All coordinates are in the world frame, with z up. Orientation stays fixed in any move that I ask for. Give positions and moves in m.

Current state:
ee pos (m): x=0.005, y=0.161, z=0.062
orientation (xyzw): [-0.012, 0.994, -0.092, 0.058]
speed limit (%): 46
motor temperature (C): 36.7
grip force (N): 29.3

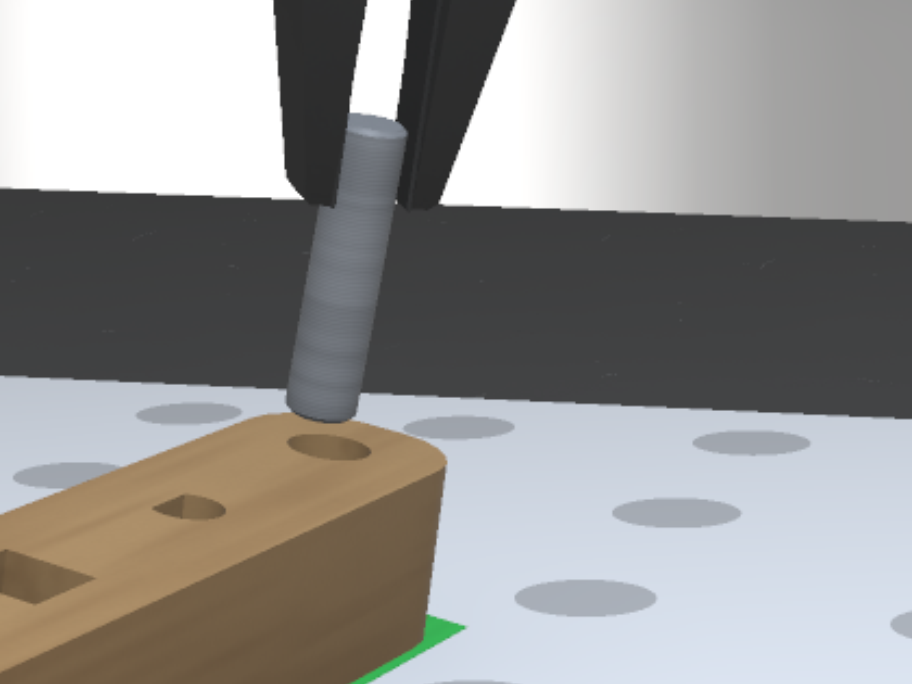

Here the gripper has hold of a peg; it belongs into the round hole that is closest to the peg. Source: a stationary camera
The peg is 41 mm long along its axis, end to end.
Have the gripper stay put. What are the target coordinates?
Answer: x=0.005, y=0.161, z=0.062
